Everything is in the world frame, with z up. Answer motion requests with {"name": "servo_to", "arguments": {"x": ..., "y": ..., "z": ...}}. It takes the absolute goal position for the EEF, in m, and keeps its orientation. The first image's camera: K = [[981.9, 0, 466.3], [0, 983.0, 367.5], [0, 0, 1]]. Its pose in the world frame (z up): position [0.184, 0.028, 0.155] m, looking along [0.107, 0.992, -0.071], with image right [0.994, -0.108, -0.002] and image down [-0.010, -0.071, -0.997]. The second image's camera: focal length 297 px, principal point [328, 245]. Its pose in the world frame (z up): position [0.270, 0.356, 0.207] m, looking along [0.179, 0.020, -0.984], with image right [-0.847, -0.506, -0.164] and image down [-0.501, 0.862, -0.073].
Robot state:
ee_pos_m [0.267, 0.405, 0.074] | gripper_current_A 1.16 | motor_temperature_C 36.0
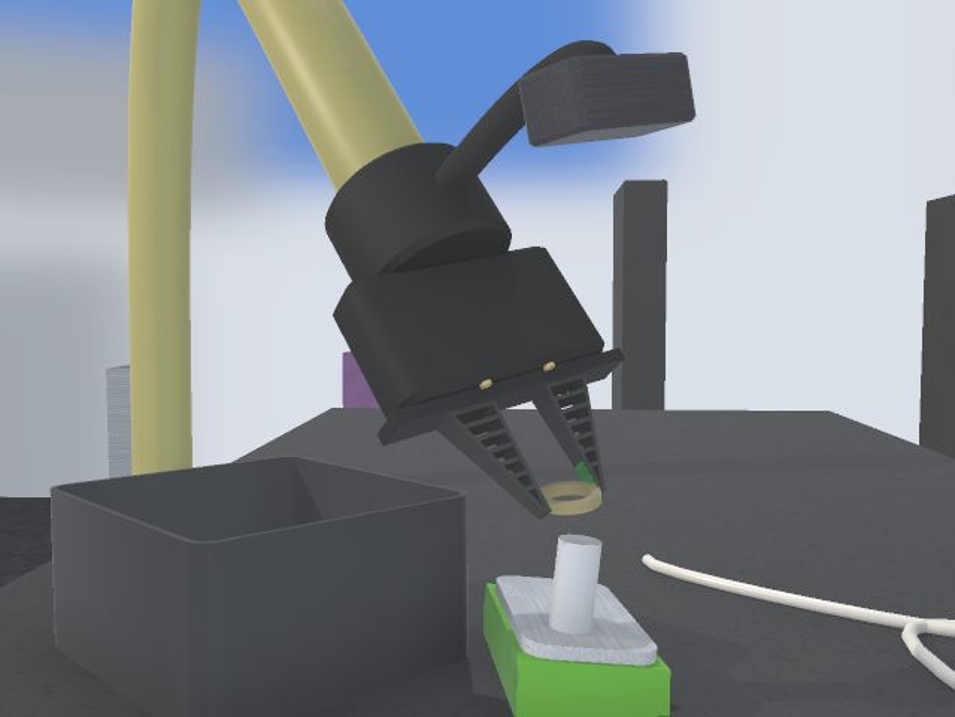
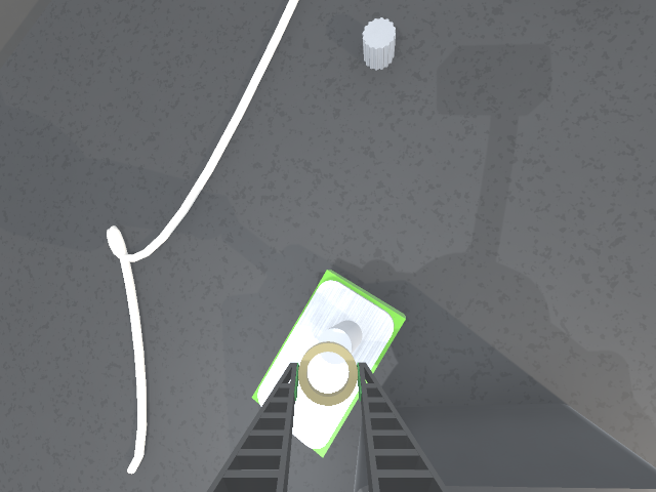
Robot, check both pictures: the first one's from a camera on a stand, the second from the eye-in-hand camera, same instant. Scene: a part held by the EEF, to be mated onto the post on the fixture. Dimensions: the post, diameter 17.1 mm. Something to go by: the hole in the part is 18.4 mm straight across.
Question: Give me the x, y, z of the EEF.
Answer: [0.267, 0.405, 0.074]
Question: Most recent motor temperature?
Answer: 36.0 C
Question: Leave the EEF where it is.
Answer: {"name": "servo_to", "arguments": {"x": 0.267, "y": 0.405, "z": 0.074}}
